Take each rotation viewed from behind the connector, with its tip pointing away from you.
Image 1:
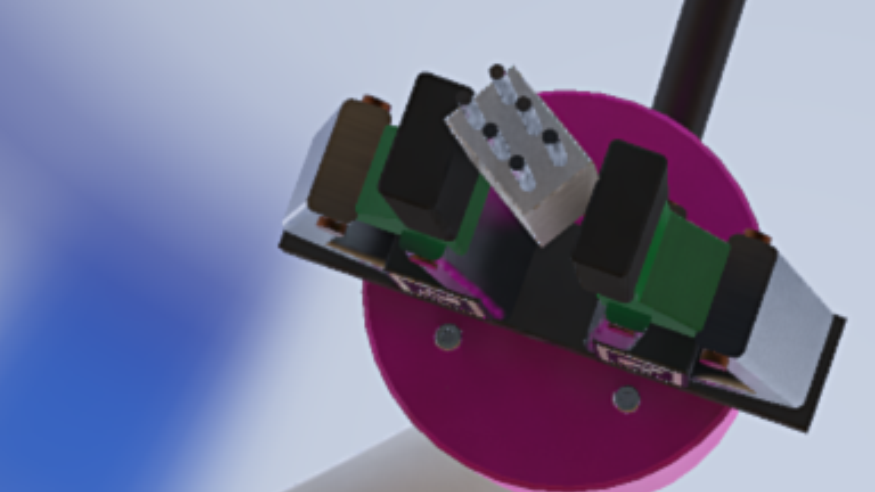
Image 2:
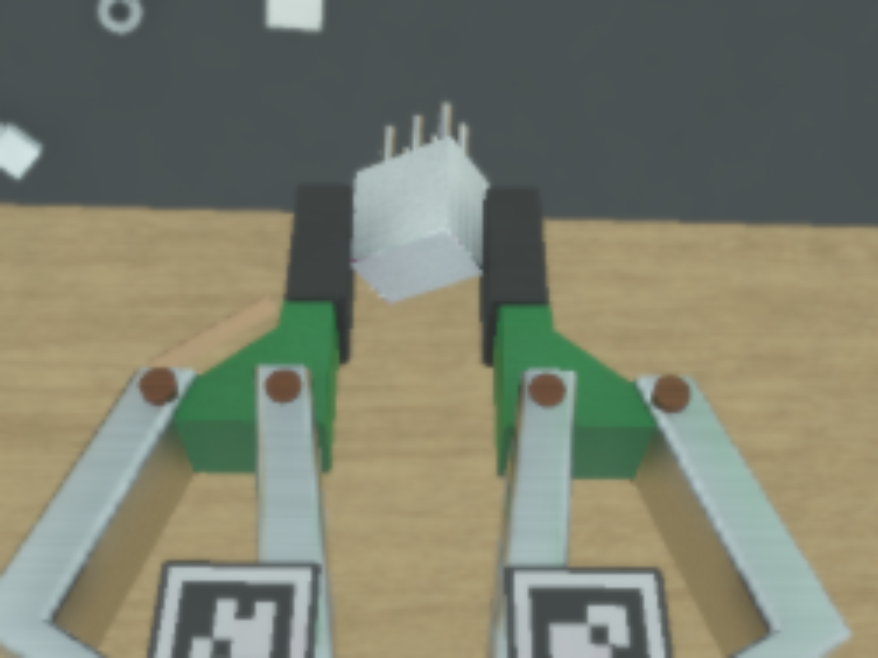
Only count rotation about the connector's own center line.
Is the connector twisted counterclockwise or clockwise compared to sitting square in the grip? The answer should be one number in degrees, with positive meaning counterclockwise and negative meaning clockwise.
31.9
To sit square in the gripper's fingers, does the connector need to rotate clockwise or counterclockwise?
clockwise
